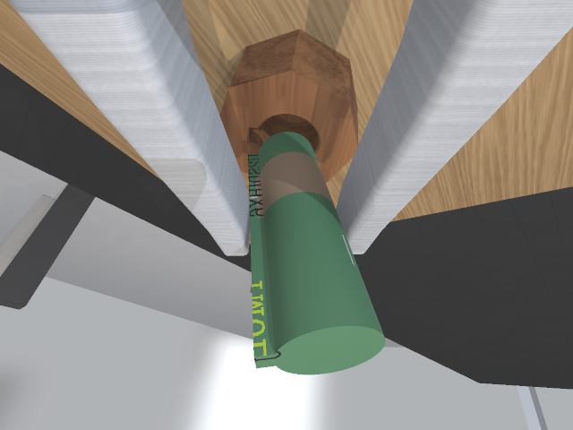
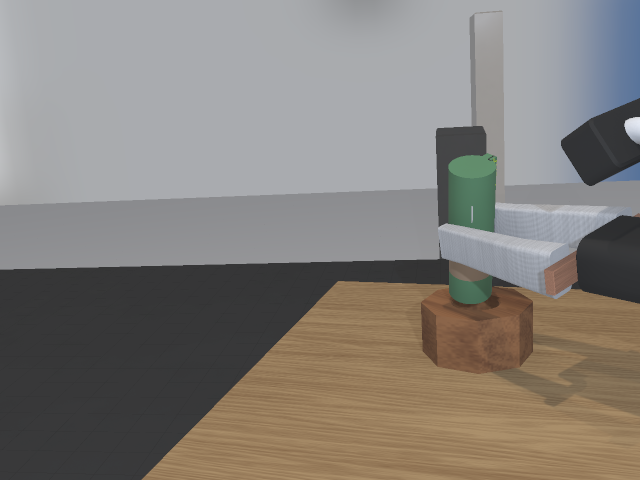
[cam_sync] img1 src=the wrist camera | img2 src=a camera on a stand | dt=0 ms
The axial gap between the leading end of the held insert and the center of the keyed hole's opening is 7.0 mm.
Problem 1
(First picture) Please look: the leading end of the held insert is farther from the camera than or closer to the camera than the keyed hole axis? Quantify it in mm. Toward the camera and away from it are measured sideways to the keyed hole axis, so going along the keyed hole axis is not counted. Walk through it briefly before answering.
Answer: The first picture: leading end at (285, 158), keyed hole at (287, 141)
The second picture: leading end at (470, 290), keyed hole at (475, 302)
Let g be the gap along the axis, d the offset away from the first picture's camera, and s the offset to the right in the first picture
s ≈ 0.5 mm
In the first picture it looks 8.2 mm out along the axis: 0.67 g + 0.74 d = 8.2
In the second picture it looks 7.7 mm out along the axis: 0.94 g + 0.25 d - 0.22 s = 7.7
Solving: g = 7.1 mm, d = 4.7 mm
Answer: farther, 4.7 mm
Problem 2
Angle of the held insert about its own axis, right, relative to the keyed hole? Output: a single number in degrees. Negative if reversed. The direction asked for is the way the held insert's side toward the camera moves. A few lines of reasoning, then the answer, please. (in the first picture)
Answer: Across its leading end, its midline runs from (253, 160) to (317, 156)
Matched to the keyed hole, that would run from (253, 158) to (317, 157)
So it's rolled about 4° left
Answer: -4
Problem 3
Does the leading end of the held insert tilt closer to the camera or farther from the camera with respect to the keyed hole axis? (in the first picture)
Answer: farther
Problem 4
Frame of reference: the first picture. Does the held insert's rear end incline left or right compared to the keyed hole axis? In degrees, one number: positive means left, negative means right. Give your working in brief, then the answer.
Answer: Leading end at (285, 158)
50 mm back along its center line: (301, 226)
If it were straight, that would be at (270, 245)
The difference has a component of 25.9 px right
At about 2.54 px/mm, that's 25.9 / 2.54 = 10.2 mm
Its rear end leans asin(10.2 / 50) = 12° that way, so its leading end points left
Answer: -12
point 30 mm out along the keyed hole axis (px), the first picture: (279, 187)
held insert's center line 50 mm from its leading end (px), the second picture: (471, 229)
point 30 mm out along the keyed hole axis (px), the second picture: (474, 259)
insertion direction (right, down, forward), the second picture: [0.07, 0.97, 0.24]
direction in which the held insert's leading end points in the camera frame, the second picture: [0.10, 0.82, 0.56]
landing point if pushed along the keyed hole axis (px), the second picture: (470, 300)
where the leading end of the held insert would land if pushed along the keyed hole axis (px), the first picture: (287, 148)
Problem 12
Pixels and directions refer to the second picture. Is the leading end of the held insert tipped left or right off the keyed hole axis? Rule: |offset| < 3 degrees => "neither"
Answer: neither
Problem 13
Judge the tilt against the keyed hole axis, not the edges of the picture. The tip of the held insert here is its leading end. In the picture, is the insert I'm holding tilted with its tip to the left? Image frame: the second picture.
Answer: Yes
